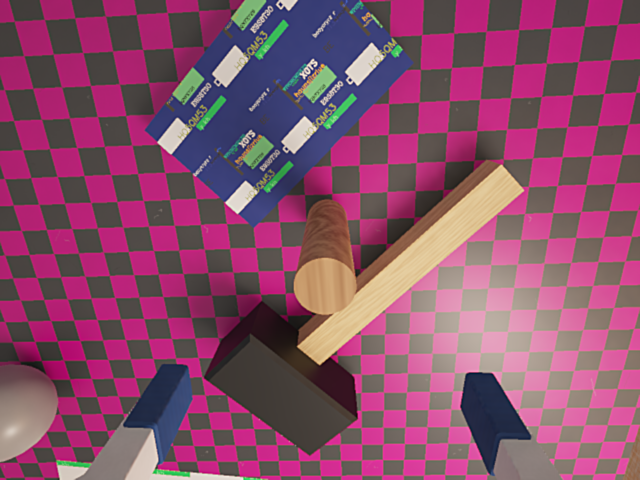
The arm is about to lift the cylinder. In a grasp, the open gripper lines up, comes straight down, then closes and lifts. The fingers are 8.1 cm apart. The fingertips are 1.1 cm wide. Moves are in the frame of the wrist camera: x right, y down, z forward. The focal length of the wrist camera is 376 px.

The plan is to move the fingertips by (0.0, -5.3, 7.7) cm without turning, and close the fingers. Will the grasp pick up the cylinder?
No.

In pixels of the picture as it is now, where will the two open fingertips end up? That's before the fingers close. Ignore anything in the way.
(244, 220) and (405, 222)

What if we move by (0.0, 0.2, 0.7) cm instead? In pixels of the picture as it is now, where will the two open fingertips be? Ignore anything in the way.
(199, 379) and (453, 386)
